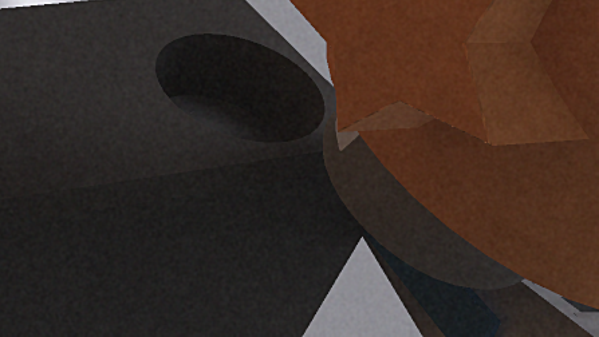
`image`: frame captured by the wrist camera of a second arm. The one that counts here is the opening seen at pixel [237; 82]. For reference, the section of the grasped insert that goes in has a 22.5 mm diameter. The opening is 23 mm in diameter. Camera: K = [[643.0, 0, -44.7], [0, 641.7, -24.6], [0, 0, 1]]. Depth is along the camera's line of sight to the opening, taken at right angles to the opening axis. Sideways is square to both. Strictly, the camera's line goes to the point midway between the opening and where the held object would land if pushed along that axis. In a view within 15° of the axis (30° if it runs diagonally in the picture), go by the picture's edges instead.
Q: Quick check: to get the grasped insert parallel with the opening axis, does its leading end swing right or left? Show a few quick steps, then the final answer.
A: Leading end at (416, 189)
20 mm back along its center line: (561, 85)
If it were straight, that would be at (502, 53)
The difference has a component of 66.0 px right
At about 13.88 px/mm, that's 66.0 / 13.88 = 4.8 mm
Its tail end leans asin(4.8 / 20) = 14° that way, so its leading end points left
Final answer: Right
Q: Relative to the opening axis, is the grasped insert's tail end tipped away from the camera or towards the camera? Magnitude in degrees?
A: Towards, 3°
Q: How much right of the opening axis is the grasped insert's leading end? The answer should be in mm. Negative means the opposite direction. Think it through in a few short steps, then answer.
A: Leading end at (416, 189), opening at (237, 82)
Gap along the axis ≈ 3.3 mm
Pushed straight in, it lands at (404, 208)
Its miss has a component of 203.1 px right
Scale that way ≈ 8.99 px/mm
Offset = 203.1 / 8.99 = 22.6 mm
Final answer: 22.6
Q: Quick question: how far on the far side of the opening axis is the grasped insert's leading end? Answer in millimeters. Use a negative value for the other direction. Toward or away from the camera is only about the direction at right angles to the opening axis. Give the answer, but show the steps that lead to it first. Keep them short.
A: Leading end at (416, 189), opening at (237, 82)
Gap along the axis ≈ 3.3 mm
Pushed straight in, it lands at (404, 208)
Its miss has a component of 43.7 px towards the camera
Scale that way ≈ 4.8 px/mm
Offset = 43.7 / 4.8 = 9.1 mm
Final answer: -9.1
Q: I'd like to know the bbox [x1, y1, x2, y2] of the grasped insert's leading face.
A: [322, 110, 517, 287]
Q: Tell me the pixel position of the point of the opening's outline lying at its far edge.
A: (262, 45)
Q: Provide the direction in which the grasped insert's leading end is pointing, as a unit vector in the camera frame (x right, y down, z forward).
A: [-0.18, 0.71, 0.68]
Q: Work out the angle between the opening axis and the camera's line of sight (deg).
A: 53°
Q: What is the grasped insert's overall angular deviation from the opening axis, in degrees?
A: 14°
